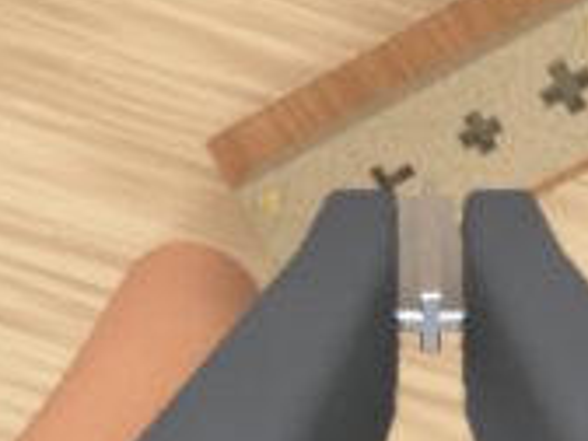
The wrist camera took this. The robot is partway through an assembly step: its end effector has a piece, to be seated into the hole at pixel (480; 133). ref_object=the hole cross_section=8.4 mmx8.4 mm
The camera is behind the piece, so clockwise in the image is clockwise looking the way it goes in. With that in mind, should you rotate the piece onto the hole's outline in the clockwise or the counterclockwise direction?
Rotate it in the counterclockwise direction.

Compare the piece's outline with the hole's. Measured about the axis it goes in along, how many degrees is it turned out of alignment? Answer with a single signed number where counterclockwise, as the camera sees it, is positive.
-29 degrees

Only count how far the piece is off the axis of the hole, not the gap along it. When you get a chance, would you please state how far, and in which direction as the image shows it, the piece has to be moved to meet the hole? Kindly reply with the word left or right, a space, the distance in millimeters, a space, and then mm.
right 6 mm

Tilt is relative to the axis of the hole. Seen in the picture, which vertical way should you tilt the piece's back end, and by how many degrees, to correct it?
Up, 9°

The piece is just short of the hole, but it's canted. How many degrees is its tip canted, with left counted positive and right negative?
+4°

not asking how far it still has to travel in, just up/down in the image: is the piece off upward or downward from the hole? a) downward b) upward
b
